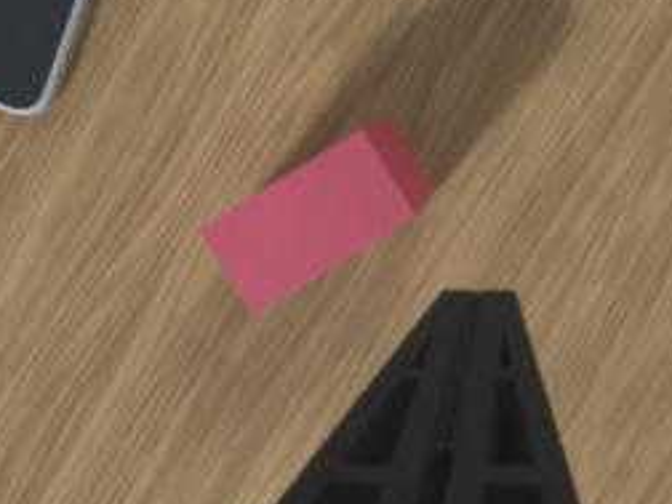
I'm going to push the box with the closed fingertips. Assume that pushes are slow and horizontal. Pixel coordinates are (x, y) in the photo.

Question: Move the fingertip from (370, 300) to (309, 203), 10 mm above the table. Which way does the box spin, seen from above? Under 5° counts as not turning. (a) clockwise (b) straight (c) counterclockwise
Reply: a
